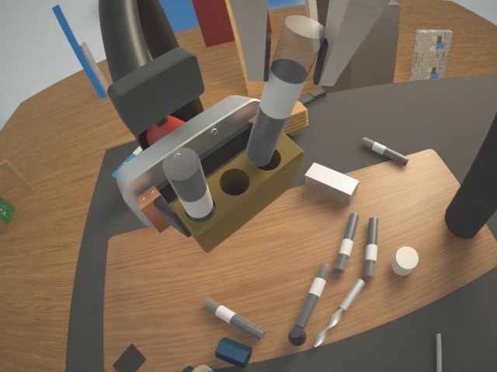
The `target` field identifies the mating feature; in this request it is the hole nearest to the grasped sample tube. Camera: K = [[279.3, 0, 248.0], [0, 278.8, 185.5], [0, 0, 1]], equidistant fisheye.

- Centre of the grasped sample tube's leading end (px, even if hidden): [257, 156]
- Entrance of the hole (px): [266, 158]
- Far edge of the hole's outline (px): [267, 146]
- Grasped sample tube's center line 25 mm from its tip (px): [266, 131]
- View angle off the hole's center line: 32°
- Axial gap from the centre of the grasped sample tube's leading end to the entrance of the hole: 4 mm
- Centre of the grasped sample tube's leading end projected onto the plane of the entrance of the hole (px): [257, 159]

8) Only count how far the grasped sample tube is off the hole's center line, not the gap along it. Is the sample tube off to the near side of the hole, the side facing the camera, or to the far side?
near

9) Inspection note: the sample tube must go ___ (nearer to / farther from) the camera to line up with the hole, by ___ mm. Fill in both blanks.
Farther from, 1 mm

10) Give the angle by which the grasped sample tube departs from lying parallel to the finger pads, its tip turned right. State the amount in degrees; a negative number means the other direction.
-10

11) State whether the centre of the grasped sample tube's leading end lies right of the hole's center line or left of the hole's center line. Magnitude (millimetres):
6 mm left

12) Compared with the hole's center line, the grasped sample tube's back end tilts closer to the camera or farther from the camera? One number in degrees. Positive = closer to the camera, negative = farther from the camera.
-1

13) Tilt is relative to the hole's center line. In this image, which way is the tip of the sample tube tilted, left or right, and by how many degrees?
Left, 10 degrees

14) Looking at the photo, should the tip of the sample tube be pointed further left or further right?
It should be pointed further right.
